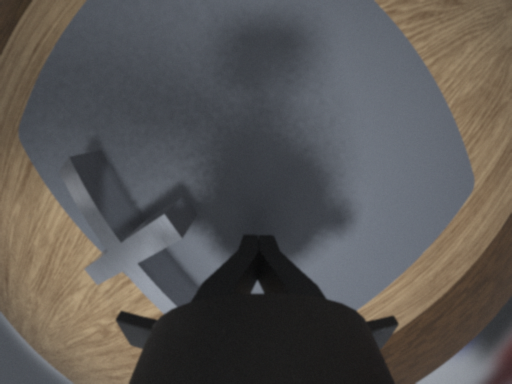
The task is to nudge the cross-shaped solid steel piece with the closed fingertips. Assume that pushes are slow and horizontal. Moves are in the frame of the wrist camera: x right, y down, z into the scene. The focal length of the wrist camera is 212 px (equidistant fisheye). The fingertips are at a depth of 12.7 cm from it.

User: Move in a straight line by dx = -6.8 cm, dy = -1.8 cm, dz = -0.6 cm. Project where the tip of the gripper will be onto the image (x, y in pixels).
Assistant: (149, 220)

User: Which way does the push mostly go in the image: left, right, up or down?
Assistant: left

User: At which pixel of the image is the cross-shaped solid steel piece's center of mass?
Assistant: (134, 244)

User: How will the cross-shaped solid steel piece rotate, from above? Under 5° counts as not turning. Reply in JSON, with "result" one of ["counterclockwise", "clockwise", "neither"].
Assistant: {"result": "counterclockwise"}
